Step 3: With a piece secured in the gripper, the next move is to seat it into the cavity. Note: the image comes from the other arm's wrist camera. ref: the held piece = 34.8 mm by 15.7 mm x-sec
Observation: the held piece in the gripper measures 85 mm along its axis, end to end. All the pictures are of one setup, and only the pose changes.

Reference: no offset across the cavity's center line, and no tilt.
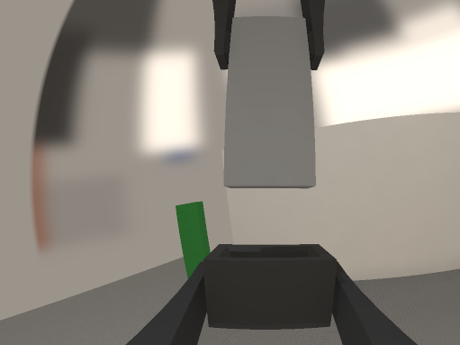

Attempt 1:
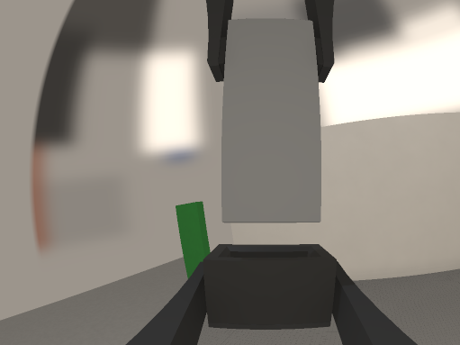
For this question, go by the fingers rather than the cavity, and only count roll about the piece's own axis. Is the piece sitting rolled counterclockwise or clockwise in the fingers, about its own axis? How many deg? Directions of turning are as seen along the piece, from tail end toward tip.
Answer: 0 degrees

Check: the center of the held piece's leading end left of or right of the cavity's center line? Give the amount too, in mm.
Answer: Right, 0.6 mm

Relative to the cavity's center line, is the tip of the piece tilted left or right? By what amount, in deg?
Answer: 0 degrees

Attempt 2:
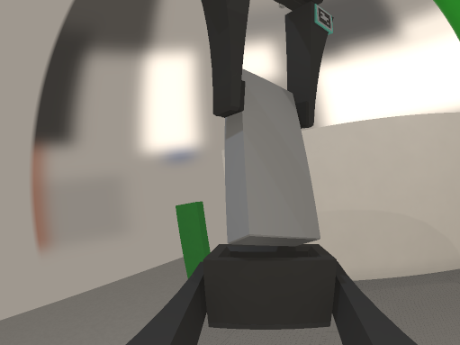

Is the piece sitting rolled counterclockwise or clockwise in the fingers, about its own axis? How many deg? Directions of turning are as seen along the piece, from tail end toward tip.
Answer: Counterclockwise, 1 degree

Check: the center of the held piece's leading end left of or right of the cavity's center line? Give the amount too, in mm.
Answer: Right, 2.9 mm

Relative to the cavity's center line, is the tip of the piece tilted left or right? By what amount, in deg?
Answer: Right, 6 degrees

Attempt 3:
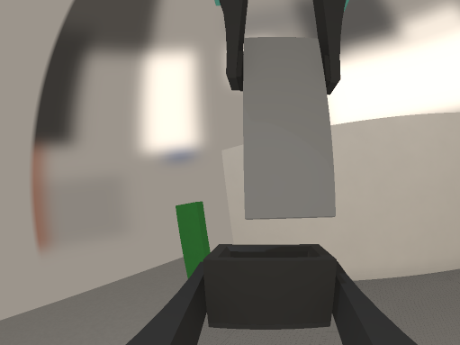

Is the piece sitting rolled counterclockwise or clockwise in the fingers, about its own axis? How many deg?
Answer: Clockwise, 1 degree

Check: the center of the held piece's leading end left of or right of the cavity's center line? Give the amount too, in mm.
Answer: Right, 8.1 mm

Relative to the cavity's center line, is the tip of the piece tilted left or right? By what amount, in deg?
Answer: Right, 2 degrees

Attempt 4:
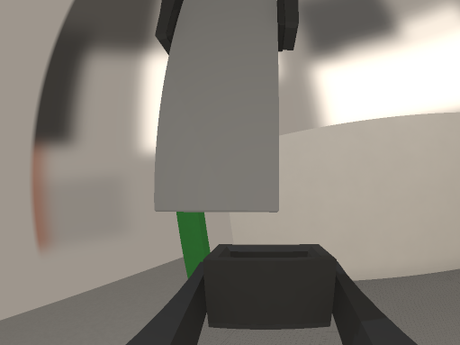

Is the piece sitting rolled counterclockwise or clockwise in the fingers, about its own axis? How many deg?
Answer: 0 degrees

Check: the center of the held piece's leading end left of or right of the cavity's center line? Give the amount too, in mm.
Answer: Left, 17.6 mm

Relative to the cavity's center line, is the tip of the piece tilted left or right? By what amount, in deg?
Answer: 0 degrees

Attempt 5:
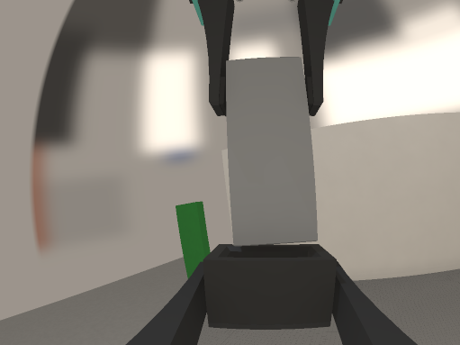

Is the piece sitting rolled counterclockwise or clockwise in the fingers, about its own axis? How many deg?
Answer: 0 degrees

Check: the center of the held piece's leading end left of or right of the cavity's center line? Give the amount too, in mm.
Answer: Right, 2.4 mm

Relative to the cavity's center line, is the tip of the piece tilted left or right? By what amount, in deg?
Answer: Right, 3 degrees

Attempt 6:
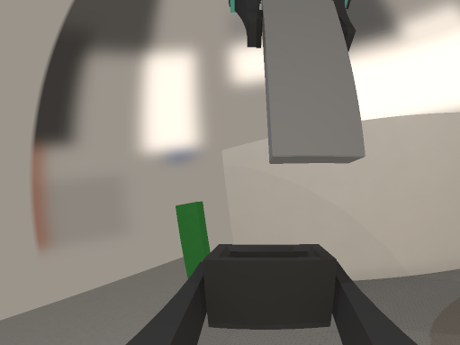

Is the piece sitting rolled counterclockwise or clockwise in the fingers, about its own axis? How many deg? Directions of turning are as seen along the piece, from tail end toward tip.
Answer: 0 degrees

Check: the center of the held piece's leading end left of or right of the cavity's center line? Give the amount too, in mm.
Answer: Right, 18.5 mm

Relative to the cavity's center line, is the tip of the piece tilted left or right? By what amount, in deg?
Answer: Right, 3 degrees

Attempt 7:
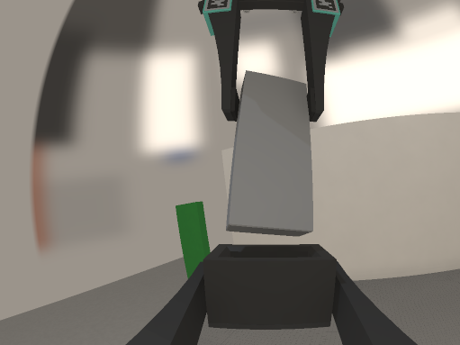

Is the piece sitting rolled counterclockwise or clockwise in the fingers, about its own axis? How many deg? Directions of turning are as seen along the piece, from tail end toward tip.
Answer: Counterclockwise, 14 degrees

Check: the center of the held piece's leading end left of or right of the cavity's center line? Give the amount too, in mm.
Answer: Left, 0.6 mm

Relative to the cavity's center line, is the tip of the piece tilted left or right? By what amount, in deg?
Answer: Left, 2 degrees
